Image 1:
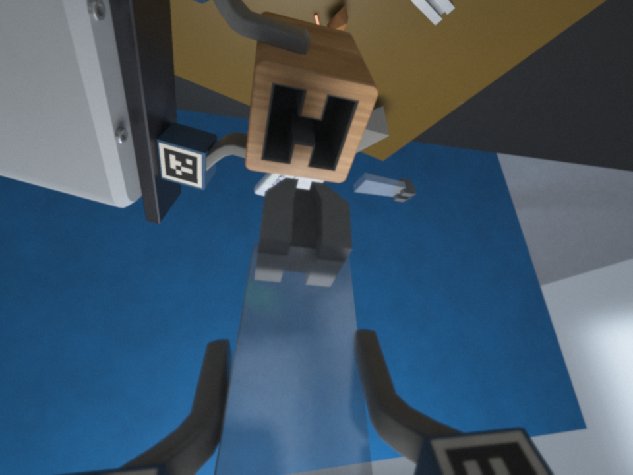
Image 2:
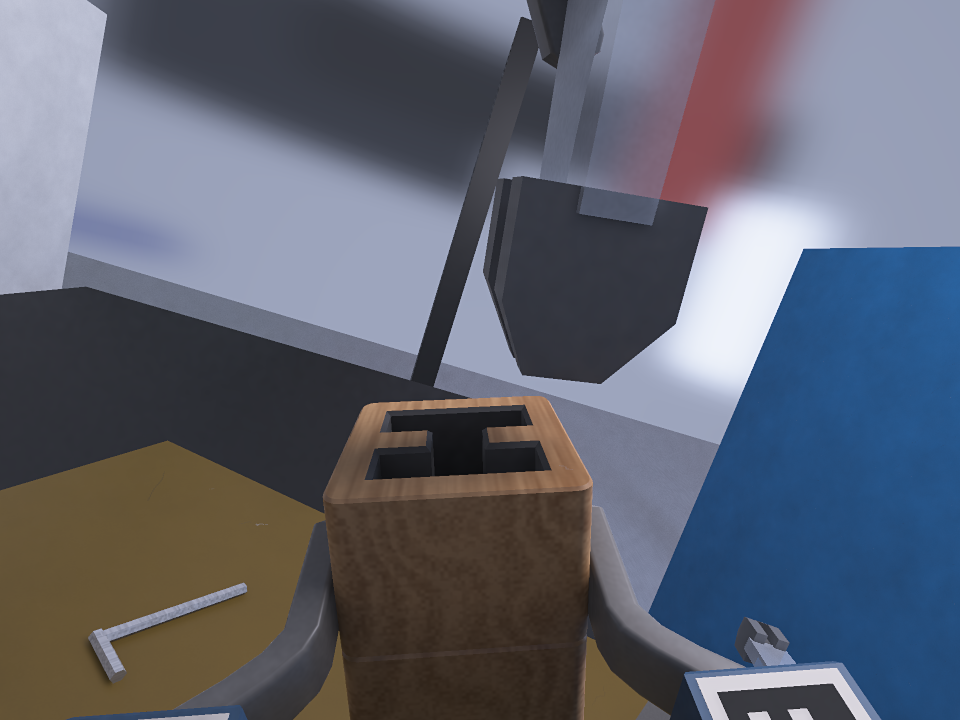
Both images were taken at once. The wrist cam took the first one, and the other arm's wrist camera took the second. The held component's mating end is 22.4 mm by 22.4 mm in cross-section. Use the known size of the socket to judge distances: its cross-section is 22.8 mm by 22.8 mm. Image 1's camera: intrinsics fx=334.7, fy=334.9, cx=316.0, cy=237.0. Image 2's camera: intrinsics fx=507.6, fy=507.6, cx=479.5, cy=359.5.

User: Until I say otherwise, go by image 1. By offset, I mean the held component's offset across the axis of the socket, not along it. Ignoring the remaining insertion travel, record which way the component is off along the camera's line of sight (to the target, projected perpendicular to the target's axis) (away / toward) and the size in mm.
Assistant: Away, 14 mm
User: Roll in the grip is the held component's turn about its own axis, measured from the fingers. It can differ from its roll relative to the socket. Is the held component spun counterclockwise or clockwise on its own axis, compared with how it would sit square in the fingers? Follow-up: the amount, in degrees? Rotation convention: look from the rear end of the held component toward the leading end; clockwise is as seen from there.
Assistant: Clockwise, 9°
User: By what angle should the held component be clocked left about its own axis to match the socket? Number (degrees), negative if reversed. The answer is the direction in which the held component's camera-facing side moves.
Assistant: -2
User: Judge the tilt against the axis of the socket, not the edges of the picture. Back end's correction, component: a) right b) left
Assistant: a
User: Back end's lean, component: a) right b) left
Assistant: b
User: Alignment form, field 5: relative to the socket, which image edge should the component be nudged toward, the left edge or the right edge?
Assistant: Right edge
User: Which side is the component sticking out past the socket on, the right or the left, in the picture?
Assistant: left
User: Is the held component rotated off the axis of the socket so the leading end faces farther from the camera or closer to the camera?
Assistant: Closer
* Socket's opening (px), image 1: x=307, y=131
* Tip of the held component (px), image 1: x=301, y=192
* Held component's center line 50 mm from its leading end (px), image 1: x=296, y=363
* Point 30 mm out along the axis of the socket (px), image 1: x=316, y=199
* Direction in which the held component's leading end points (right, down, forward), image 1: [0.00, -0.84, 0.55]
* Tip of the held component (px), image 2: x=552, y=366
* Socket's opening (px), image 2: x=457, y=436
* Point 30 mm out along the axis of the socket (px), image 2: x=449, y=234
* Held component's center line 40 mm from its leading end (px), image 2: x=614, y=69
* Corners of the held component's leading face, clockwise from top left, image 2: x=509, y=350, x=578, y=358, x=600, y=384, x=522, y=375
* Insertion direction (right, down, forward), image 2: [0.03, 0.96, 0.27]
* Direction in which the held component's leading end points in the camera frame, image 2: [-0.15, 0.94, 0.30]
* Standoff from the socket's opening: 10 mm
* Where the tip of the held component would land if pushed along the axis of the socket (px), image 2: x=551, y=429
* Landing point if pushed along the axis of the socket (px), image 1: x=299, y=172
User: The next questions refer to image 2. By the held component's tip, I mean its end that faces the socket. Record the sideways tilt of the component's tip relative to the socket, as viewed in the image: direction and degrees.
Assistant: Left, 10°
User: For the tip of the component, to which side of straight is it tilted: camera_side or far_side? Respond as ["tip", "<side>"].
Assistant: ["tip", "far_side"]
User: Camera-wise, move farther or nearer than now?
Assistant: Nearer
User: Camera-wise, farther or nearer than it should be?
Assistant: Farther
